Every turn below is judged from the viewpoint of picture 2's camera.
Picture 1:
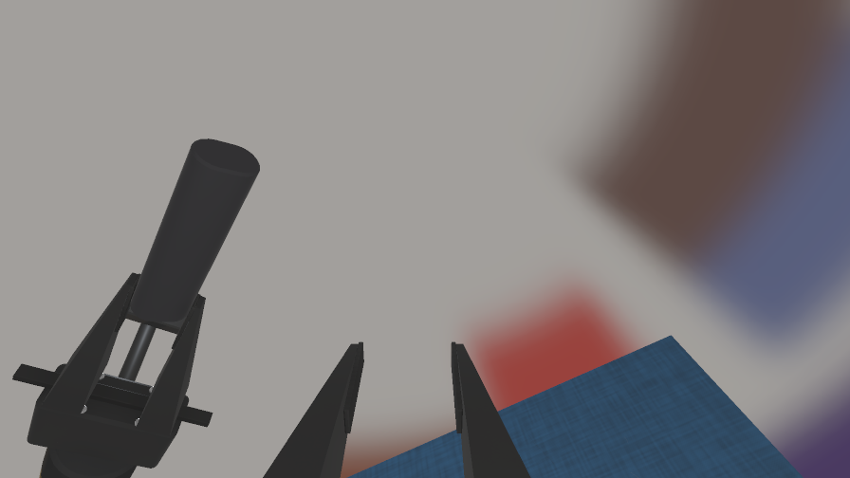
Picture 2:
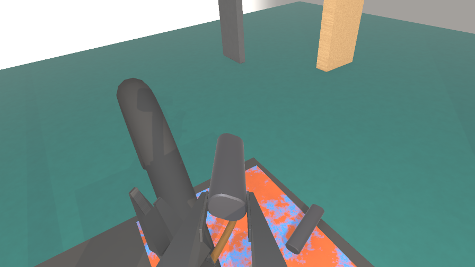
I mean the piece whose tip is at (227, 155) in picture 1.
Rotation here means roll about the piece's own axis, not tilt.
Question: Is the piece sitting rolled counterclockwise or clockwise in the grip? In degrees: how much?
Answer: Clockwise, 21°
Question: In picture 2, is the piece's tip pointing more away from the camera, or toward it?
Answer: Away
